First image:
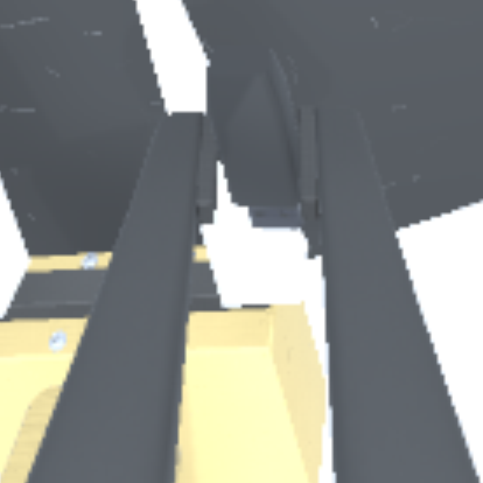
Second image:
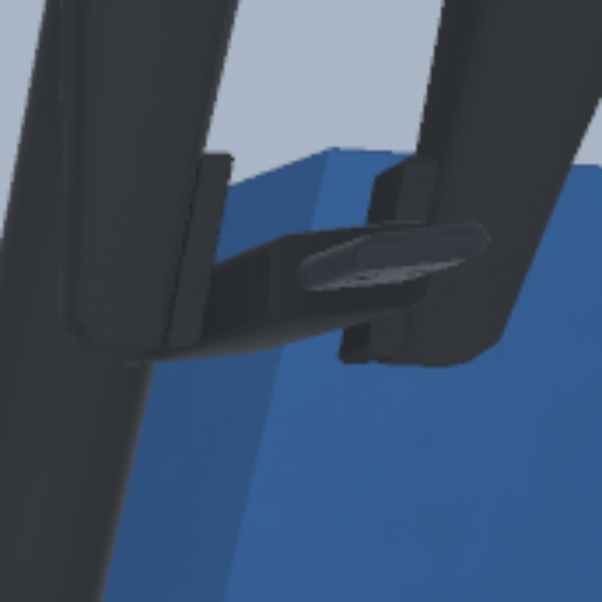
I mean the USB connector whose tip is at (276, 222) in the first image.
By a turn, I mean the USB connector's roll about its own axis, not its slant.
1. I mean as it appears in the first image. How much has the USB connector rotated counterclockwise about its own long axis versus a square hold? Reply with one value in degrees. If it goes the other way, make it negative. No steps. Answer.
-10
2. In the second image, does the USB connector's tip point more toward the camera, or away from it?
Toward
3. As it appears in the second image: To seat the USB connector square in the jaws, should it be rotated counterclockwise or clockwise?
Clockwise
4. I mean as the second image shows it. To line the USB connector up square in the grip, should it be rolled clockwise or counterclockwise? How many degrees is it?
Clockwise, 10°
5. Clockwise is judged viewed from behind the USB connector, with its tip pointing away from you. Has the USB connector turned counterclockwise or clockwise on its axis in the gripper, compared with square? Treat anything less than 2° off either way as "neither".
Clockwise
